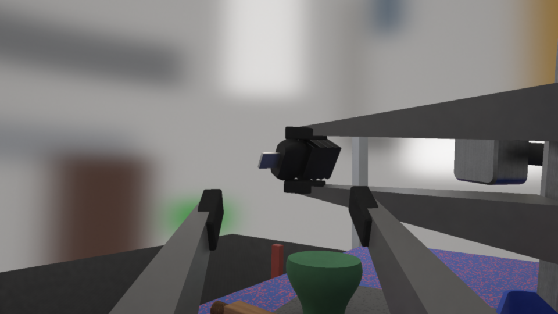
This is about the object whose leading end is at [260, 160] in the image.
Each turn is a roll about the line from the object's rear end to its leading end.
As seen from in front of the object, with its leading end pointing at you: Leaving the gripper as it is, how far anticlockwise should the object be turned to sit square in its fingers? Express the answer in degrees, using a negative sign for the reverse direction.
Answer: 24
